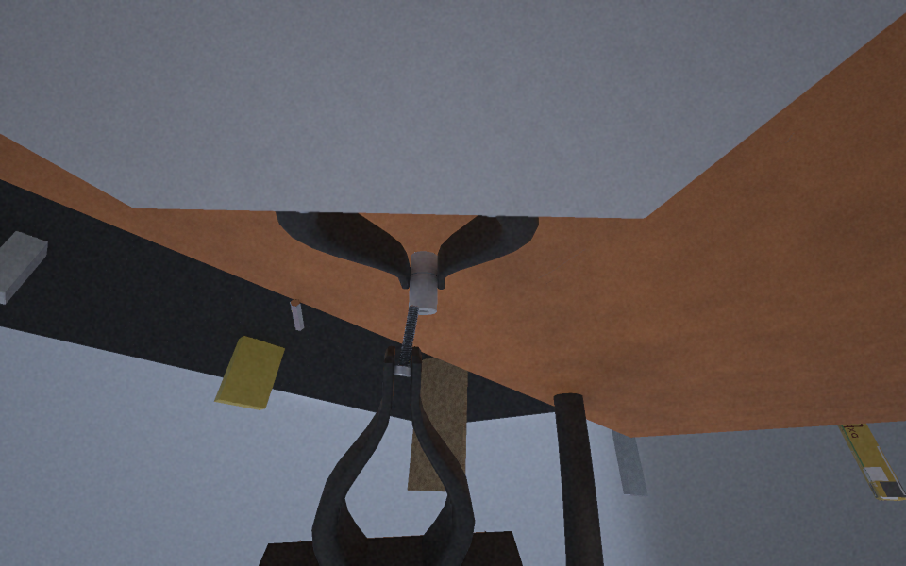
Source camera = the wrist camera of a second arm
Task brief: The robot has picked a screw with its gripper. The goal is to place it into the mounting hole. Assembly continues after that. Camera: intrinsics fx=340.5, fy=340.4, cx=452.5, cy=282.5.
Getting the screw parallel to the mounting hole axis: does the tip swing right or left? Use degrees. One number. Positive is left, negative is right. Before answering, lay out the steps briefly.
Tip at (414, 306)
20 mm back along its center line: (404, 362)
If it were straight, that would be at (412, 363)
The difference has a component of 8.0 px left
At about 2.94 px/mm, that's 8.0 / 2.94 = 2.7 mm
Its rear end leans asin(2.7 / 20) = 8° that way, so its tip points right
Final answer: 8

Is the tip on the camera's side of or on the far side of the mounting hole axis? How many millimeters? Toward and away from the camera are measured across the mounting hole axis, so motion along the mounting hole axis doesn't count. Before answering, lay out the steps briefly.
Tip at (414, 306), mounting hole at (422, 312)
Gap along the axis ≈ 4.4 mm
Pushed straight in, it lands at (414, 295)
Its miss has a component of 16.6 px towards the camera
Scale that way ≈ 0.63 px/mm
Offset = 16.6 / 0.63 = 26.3 mm
Final answer: Camera's side, 26.3 mm

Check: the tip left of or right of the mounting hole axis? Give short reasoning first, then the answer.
Tip at (414, 306), mounting hole at (422, 312)
Gap along the axis ≈ 4.4 mm
Pushed straight in, it lands at (414, 295)
Its miss has a component of 8.4 px left
Scale that way ≈ 2.5 px/mm
Offset = 8.4 / 2.5 = 3.4 mm
Final answer: Left
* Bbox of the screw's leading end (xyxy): [409, 305, 419, 308]
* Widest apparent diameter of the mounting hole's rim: 11 px
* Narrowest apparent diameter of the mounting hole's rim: 3 px
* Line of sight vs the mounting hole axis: 77 degrees
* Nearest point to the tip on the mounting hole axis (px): (422, 321)
